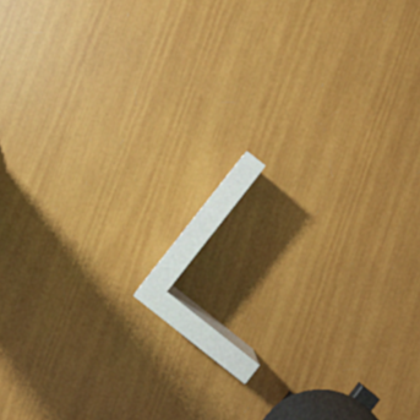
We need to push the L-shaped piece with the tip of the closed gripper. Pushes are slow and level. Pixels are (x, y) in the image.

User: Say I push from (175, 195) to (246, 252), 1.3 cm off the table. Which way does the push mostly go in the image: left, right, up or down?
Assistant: right

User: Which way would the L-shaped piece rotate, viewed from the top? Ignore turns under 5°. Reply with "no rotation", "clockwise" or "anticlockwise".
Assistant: clockwise
